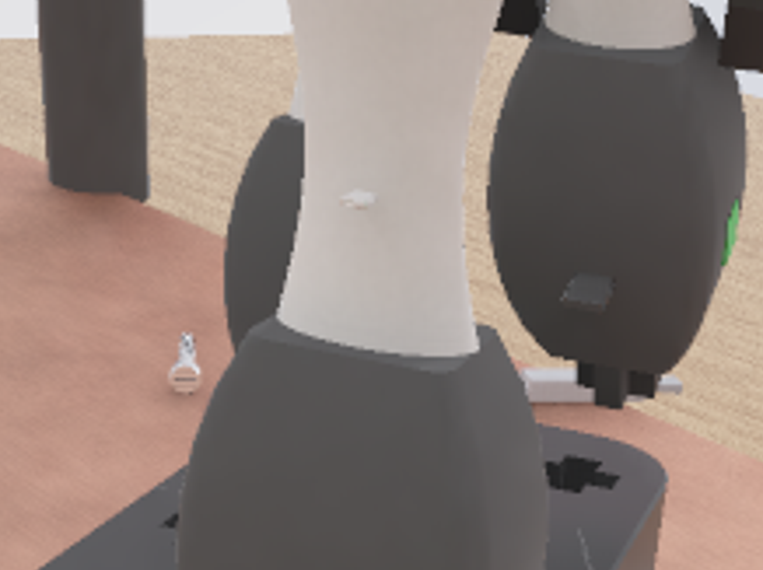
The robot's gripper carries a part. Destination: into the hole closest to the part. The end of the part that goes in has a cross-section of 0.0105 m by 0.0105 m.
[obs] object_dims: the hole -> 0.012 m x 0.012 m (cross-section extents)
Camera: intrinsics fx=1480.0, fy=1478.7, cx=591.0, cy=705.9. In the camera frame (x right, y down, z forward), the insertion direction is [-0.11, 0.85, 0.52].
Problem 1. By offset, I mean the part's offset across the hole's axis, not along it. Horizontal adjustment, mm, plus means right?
-5 mm
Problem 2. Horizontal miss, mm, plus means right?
5 mm
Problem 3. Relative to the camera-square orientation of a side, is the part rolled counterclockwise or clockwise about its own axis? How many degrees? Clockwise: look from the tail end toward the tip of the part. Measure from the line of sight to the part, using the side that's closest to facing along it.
15.1° clockwise
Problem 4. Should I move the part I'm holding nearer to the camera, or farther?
I should move it nearer.
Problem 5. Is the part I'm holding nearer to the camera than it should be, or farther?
It's farther than it should be.
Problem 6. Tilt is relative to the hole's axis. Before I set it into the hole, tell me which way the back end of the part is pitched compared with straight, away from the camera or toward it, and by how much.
Toward the camera by 20.3°
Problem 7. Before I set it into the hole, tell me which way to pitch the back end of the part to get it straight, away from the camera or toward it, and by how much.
Away from the camera by 20.3°
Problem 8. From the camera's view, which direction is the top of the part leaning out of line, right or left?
Left
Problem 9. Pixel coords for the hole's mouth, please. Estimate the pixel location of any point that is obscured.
(572, 473)
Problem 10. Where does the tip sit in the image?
(618, 384)
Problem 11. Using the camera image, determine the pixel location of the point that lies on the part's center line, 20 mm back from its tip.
(618, 251)
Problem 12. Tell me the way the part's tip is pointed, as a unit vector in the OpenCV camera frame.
[0.01, 0.63, 0.78]
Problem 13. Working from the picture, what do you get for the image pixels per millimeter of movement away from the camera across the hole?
2.9
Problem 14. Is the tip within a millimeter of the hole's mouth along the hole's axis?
No
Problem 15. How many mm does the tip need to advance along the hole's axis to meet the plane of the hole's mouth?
12 mm
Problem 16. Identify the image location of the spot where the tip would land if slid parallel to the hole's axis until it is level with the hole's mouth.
(607, 471)
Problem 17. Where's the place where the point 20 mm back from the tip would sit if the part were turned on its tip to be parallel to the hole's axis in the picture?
(638, 228)
